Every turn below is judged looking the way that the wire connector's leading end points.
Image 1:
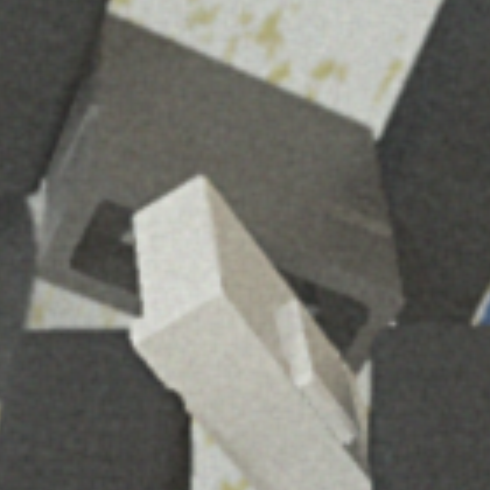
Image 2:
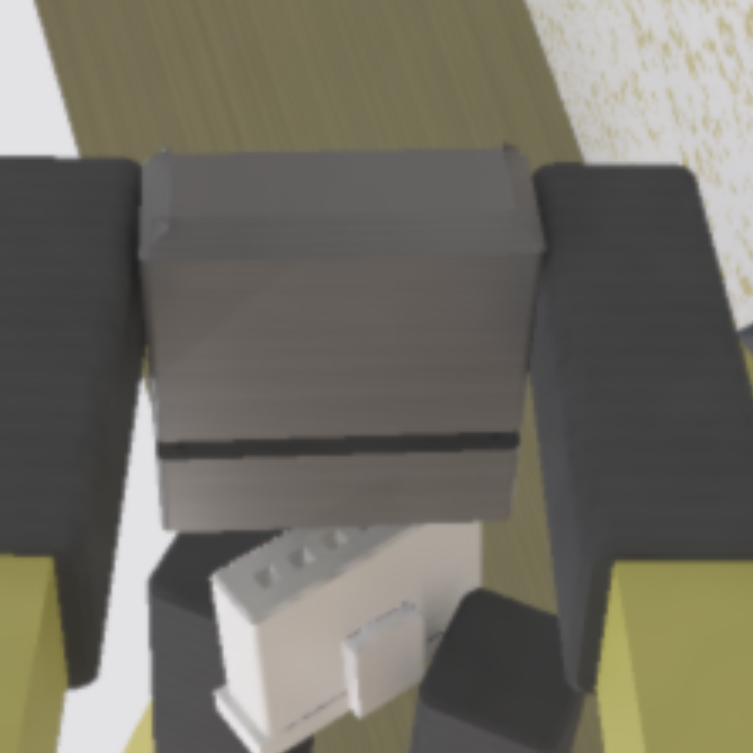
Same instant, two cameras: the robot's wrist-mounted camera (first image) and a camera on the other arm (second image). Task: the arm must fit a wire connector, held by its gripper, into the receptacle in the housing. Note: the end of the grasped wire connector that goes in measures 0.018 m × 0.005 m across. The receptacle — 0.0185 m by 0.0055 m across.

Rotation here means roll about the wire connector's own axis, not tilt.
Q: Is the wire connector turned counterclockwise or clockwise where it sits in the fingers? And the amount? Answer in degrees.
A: Counterclockwise, 31 degrees

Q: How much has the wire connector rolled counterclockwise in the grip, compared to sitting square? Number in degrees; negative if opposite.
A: 31
